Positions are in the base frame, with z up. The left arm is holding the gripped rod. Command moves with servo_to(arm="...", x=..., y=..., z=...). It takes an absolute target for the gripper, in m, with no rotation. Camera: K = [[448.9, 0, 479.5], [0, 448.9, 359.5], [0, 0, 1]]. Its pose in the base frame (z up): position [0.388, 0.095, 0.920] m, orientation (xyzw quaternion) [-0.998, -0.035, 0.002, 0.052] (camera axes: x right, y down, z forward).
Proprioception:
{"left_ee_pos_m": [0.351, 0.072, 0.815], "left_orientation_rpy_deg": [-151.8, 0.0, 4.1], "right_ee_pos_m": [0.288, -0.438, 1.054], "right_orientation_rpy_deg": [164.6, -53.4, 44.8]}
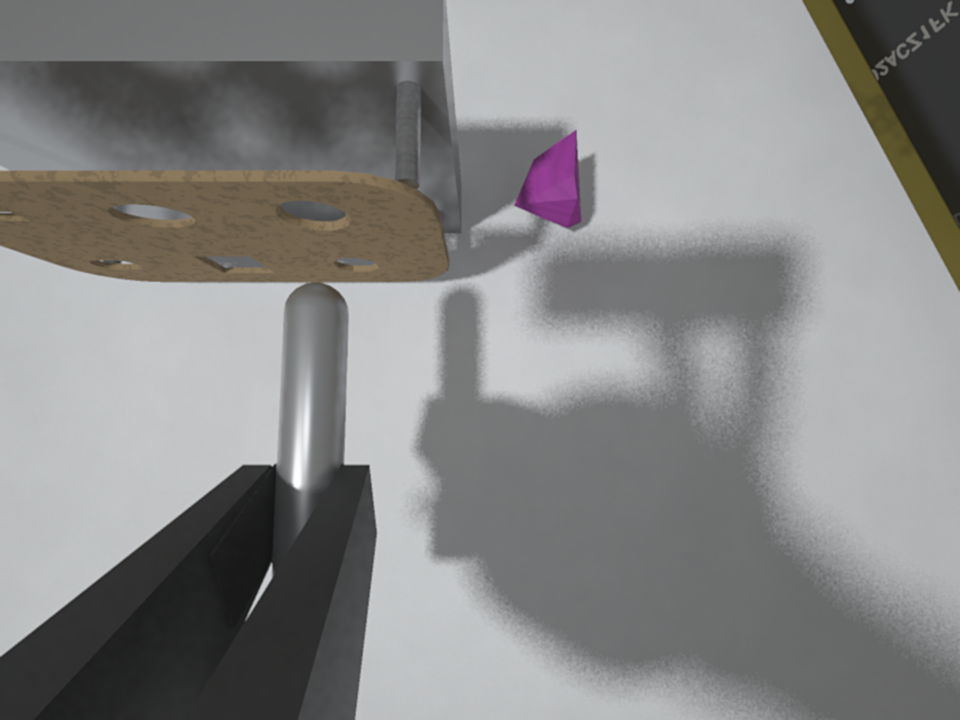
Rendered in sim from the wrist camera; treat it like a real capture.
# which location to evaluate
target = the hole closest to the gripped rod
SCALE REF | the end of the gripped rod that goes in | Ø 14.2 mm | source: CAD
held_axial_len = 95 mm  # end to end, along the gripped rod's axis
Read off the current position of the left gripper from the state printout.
[0.351, 0.072, 0.815]
